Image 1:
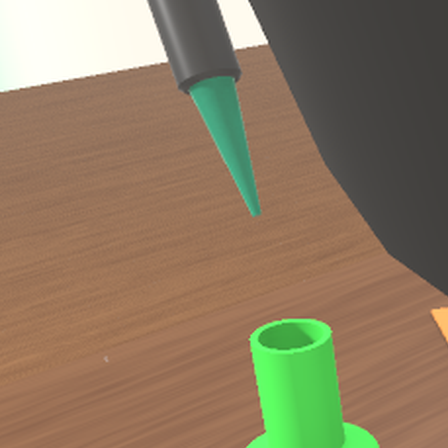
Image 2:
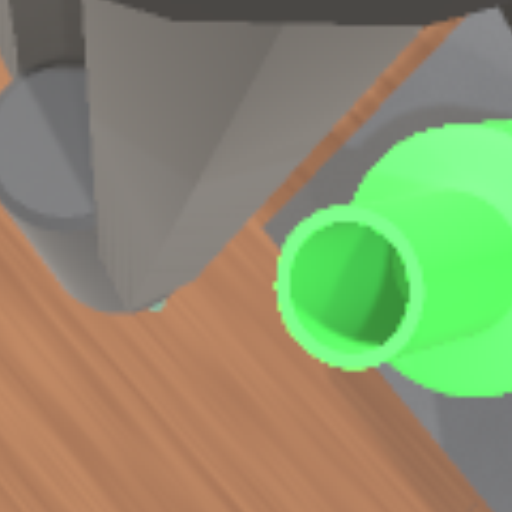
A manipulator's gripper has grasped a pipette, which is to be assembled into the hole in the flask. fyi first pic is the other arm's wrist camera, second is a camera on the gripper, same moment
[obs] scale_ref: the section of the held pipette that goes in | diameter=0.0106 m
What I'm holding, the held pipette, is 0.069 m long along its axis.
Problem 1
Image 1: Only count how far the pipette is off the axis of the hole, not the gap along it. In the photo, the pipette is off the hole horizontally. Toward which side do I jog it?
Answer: The right side
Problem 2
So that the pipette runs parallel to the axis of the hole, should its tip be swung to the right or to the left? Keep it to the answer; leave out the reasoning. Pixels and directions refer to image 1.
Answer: Left
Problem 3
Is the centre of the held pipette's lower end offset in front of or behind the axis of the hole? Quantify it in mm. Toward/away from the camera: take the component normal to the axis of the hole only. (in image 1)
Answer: 6.4 mm in front
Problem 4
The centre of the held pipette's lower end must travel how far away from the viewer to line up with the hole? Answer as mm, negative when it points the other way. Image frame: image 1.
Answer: 6.4
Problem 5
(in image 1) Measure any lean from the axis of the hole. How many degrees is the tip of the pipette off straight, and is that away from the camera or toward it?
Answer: 29°, toward the camera
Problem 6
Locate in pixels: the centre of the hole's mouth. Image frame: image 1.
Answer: [290, 335]
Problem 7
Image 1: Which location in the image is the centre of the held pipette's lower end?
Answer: [257, 215]
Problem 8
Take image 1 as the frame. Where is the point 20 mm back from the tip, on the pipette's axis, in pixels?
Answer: [228, 131]
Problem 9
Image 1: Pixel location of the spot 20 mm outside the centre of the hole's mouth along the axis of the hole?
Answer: [279, 261]
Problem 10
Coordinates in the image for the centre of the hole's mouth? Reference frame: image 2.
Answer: [348, 287]
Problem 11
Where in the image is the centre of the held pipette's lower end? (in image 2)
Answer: [155, 302]
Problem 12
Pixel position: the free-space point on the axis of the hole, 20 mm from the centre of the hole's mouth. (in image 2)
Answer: [272, 304]
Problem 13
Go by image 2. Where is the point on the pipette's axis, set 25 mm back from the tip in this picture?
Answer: [129, 254]
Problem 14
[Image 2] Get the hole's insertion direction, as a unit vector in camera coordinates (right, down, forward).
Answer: [0.54, -0.06, 0.84]
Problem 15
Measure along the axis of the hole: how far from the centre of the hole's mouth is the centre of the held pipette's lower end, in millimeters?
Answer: 34.4 mm
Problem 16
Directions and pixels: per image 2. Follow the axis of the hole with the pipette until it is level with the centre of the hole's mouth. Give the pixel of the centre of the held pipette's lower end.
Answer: [297, 273]
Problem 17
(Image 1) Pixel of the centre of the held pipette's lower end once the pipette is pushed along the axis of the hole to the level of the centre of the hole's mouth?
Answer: [278, 347]
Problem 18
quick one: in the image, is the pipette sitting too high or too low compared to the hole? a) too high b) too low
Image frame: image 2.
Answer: a
